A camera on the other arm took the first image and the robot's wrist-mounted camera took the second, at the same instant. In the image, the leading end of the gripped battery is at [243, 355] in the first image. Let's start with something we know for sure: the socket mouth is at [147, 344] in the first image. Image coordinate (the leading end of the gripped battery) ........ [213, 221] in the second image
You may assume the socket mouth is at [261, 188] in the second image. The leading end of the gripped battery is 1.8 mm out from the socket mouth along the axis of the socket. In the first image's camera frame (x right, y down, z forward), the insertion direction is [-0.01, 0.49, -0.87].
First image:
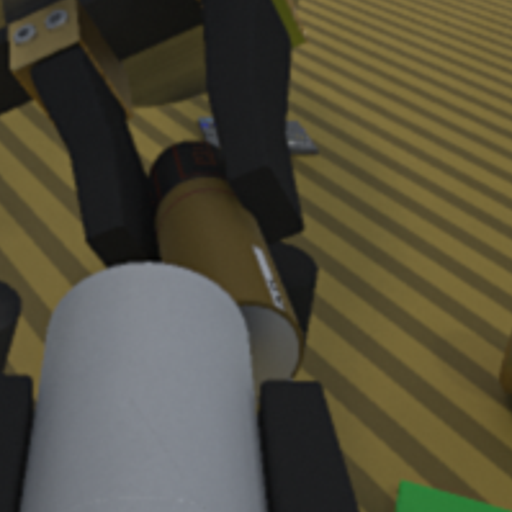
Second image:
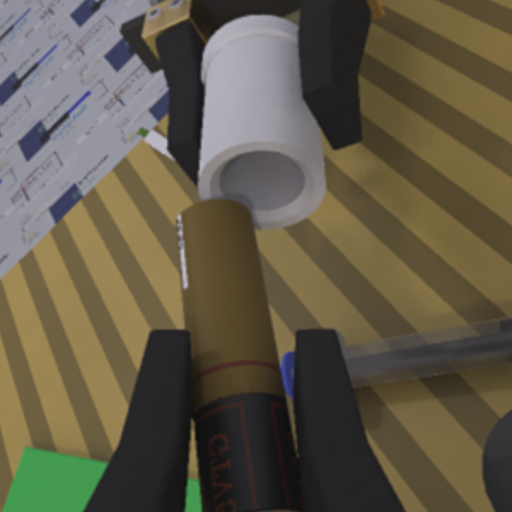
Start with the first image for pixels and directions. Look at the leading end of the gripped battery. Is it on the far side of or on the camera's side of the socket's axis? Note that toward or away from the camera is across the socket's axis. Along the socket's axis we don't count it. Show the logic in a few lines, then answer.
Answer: The first image: leading end at [243, 355], socket at [147, 344]
The second image: leading end at [213, 221], socket at [261, 188]
Let g be the gap along the axis, d the offset away from the first image's camera, and s the offset to the right in the first image
s ≈ 14.0 mm
In the first image it looks -1.2 mm out along the axis: 0.66 g - 0.75 d + 0.05 s = -1.2
In the second image it looks 7.6 mm out along the axis: 0.72 g + 0.64 d + 0.26 s = 7.6
Solving: g = 1.8 mm, d = 4.1 mm
So: far side
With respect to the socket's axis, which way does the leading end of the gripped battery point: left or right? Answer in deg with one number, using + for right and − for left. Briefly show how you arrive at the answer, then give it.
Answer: Leading end at [243, 355]
50 mm back along its center line: [200, 210]
If it were straight, that would be at [225, 175]
The difference has a component of 26.4 px left
At about 5.22 px/mm, that's 26.4 / 5.22 = 5.1 mm
Its rear end leans asin(5.1 / 50) = 6° that way, so its leading end points right
So: 6
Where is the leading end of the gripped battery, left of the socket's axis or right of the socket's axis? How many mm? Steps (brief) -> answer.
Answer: Leading end at [243, 355], socket at [147, 344]
Gap along the axis ≈ 1.8 mm
Pushed straight in, it lands at [244, 363]
Its miss has a component of 96.4 px right
Scale that way ≈ 6.88 px/mm
Offset = 96.4 / 6.88 = 14.0 mm
So: 14.0 mm right
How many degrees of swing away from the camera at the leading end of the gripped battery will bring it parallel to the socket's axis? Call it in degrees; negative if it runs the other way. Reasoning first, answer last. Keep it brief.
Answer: Leading end at [243, 355]
50 mm back along its center line: [200, 210]
If it were straight, that would be at [225, 175]
The difference has a component of 31.7 px away from the camera
At about 4.38 px/mm, that's 31.7 / 4.38 = 7.2 mm
Its rear end leans asin(7.2 / 50) = 8° that way, so its leading end points towards the camera
So: 8
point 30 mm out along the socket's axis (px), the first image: [149, 225]
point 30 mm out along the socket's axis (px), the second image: [263, 299]
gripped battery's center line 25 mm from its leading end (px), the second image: [227, 317]
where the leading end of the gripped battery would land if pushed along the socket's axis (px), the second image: [214, 215]
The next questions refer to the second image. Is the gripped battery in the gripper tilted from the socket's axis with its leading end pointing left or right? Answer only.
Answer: left
